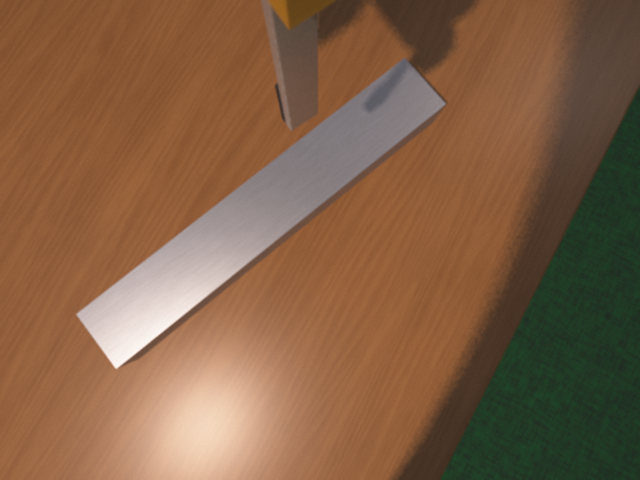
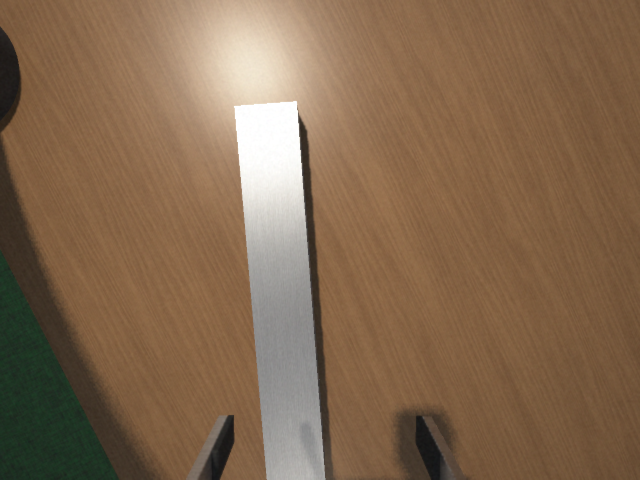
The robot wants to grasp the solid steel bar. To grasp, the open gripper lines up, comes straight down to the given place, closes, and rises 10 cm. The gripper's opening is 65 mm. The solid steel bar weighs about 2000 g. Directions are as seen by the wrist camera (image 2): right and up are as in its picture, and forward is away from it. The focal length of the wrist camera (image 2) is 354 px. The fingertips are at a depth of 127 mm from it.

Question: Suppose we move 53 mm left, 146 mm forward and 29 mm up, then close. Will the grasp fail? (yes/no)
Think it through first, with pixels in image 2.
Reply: Open fingertips: (211, 289) and (295, 290)
Their height above the table: -17 mm
Way in: a finger hits the solid steel bar at (293, 296).
Answer: yes

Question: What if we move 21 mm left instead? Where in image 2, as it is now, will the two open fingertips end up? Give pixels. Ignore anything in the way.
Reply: (176, 428) and (357, 429)

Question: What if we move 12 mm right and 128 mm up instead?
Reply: (266, 71) and (447, 72)

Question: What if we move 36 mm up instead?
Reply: (234, 327) and (415, 327)

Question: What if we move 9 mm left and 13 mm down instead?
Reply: (210, 465) and (391, 466)
